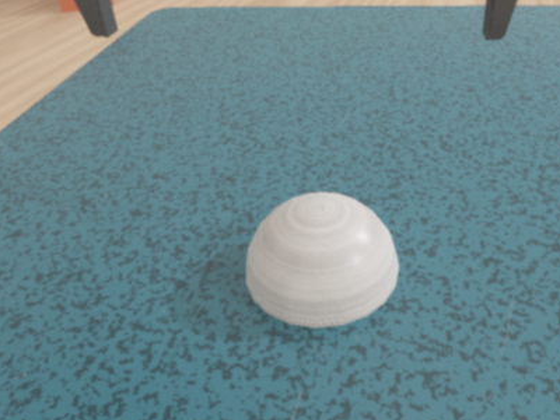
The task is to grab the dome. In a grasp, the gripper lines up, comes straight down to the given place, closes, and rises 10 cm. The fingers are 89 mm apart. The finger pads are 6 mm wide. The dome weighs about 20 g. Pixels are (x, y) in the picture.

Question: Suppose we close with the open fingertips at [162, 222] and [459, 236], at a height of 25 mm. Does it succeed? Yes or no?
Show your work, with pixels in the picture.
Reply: Way in: clear.
Between the pads: nothing. They close 1 mm short of it.
Answer: No
